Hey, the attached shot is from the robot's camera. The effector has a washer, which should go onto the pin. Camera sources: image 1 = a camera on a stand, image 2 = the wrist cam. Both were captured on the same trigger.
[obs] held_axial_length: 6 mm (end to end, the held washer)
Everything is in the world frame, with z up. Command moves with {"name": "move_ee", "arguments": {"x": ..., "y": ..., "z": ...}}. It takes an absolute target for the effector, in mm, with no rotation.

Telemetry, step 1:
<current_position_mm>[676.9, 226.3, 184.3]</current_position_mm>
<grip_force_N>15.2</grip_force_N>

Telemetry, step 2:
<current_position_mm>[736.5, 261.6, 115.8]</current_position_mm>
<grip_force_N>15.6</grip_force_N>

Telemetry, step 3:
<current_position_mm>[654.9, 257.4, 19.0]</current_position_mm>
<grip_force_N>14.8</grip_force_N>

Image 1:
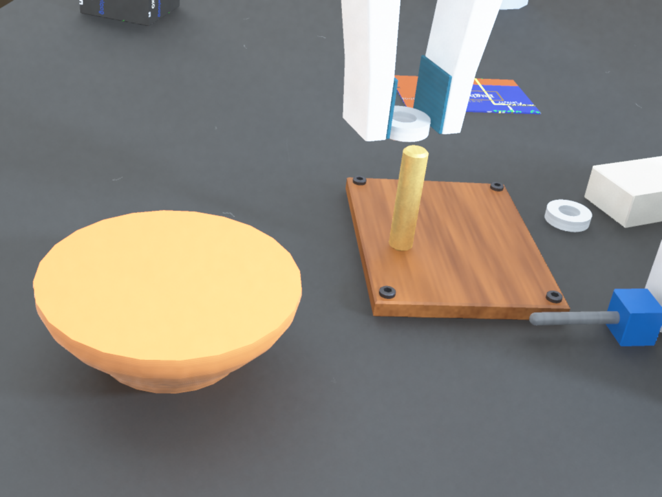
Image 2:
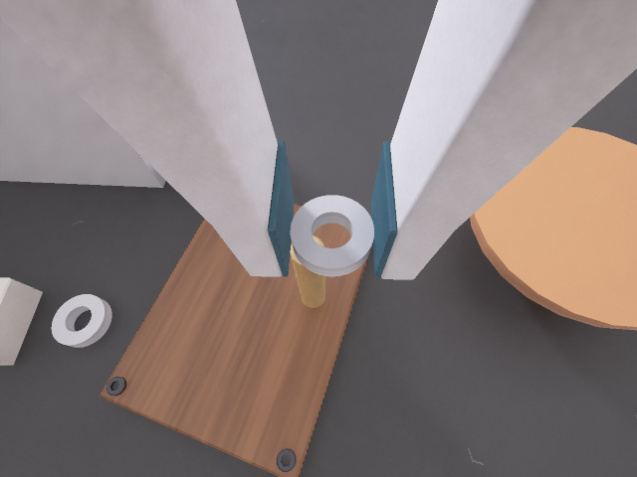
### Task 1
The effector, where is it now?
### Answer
[654.9, 257.4, 19.0]

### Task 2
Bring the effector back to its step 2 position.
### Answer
{"name": "move_ee", "arguments": {"x": 736.5, "y": 261.6, "z": 115.8}}

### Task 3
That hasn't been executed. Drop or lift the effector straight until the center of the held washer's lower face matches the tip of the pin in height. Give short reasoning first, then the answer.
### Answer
Now at [654.9, 257.4, 19.0]
Move by [0.0, 0.0, -8.6]
x: 654.9 + 0.0 = 654.9
y: 257.4 + 0.0 = 257.4
z: 19.0 - 8.6 = 10.4
Answer: {"name": "move_ee", "arguments": {"x": 654.9, "y": 257.4, "z": 10.4}}
